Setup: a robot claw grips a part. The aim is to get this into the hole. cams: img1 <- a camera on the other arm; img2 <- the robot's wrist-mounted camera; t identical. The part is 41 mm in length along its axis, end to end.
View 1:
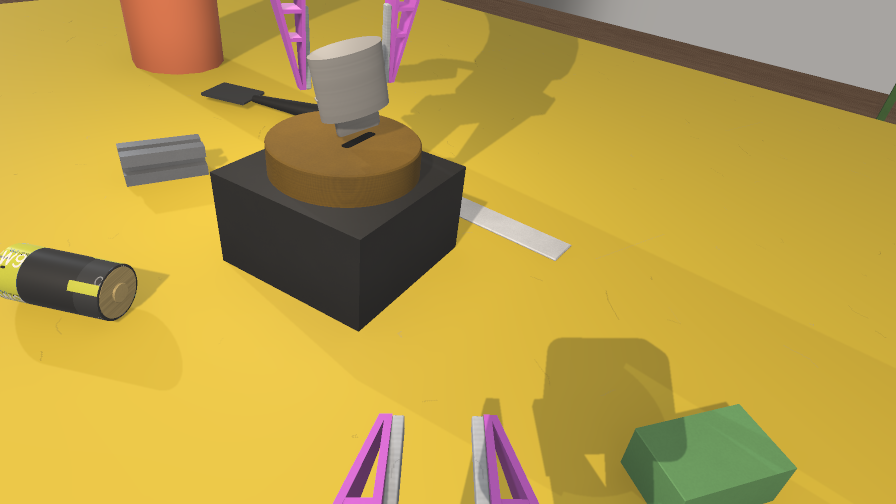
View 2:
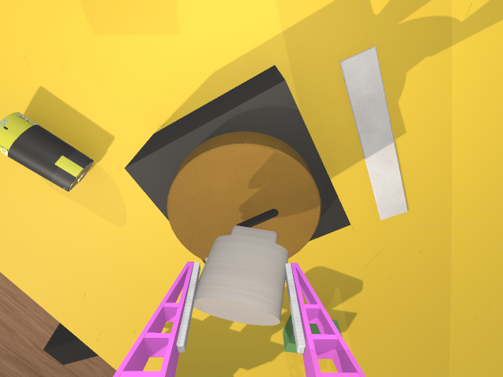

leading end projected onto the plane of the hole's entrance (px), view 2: [254, 223]

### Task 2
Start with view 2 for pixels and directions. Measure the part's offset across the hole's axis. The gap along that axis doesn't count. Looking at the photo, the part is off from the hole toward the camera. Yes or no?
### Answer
No

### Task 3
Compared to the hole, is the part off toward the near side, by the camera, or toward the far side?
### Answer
Toward the far side, 1.6 mm.

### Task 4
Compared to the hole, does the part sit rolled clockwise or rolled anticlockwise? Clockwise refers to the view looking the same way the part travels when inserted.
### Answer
clockwise
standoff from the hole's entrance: 6.3 mm
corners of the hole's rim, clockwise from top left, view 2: [233, 225], [275, 207], [279, 214], [238, 232]
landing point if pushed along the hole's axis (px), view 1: [358, 141]
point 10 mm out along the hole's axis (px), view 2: [257, 233]

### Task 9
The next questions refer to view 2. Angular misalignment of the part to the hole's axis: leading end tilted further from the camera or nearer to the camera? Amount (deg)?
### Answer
6° nearer

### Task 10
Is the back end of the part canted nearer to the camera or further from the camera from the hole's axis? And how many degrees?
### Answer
6° further
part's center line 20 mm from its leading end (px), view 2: [246, 264]
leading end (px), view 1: [358, 129]

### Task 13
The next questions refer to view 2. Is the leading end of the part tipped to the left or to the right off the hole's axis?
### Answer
right

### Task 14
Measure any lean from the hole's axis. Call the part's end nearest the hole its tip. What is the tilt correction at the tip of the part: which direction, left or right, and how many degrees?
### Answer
Left, 13°
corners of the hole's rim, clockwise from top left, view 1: [339, 145], [369, 131], [377, 134], [347, 148]
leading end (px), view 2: [255, 231]

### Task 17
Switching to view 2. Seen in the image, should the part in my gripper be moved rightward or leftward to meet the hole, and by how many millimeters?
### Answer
Rightward, 0.8 mm

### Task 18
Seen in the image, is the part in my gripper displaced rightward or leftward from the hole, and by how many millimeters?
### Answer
Leftward, 0.8 mm
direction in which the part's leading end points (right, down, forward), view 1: [0.03, 0.68, 0.73]
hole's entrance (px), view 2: [256, 220]
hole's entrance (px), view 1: [358, 139]
